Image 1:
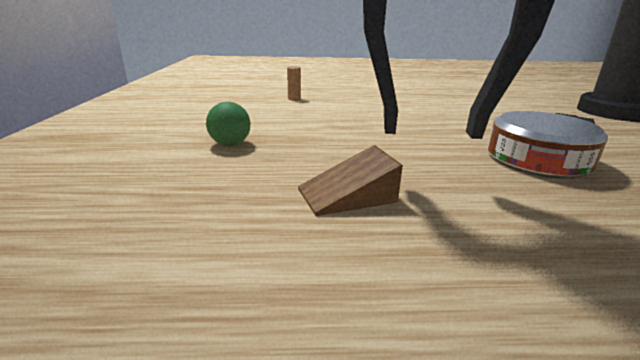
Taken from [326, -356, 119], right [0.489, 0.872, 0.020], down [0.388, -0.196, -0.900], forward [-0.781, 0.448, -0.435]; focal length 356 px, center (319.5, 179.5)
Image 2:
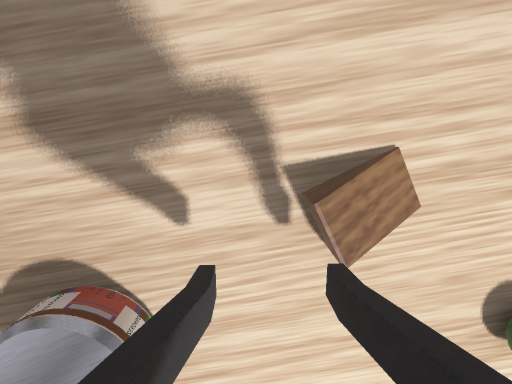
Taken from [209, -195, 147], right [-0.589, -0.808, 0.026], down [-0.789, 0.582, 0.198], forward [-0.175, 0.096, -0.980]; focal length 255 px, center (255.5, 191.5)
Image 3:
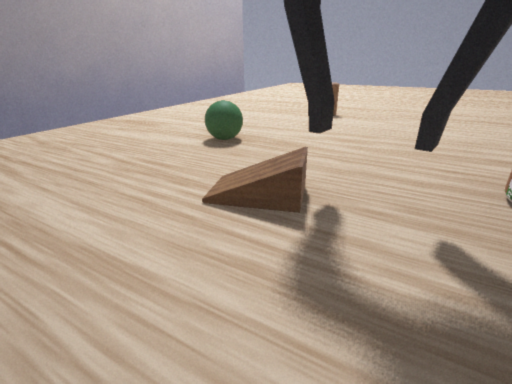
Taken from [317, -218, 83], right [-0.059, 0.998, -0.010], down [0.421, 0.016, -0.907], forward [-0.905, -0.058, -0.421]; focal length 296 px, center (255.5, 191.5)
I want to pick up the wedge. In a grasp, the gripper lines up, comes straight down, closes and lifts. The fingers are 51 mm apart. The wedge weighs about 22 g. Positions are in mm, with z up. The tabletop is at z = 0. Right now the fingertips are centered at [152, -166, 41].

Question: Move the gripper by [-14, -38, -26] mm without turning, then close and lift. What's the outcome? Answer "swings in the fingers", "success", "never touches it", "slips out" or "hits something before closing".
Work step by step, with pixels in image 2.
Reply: Open fingertips: [291, 236] and [382, 235]
Their height above the table: 14 mm
Way in: a finger hits the wedge at [383, 237].
Answer: hits something before closing

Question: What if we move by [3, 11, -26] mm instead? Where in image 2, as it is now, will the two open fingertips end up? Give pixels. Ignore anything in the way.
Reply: [203, 263] and [294, 262]

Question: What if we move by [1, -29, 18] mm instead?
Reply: [268, 264] and [401, 262]

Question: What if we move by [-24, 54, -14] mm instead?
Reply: [168, 353] and [261, 351]
